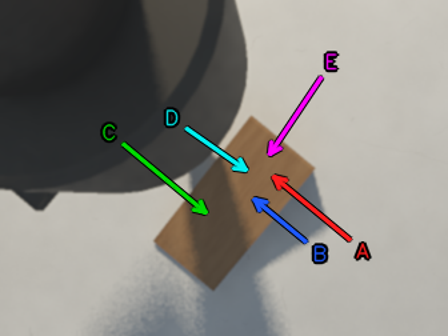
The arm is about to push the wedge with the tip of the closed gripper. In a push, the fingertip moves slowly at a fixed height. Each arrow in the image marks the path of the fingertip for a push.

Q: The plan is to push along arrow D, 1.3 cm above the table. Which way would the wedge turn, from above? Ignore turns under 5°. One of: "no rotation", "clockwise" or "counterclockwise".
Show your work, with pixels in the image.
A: The push goes from [186, 128] to [245, 169].
In the image, it goes mostly right.
The center of mass is at [245, 190].
The push's line passes above the center of mass.
Pushing right, above the center of mass, turns it clockwise.
Answer: clockwise
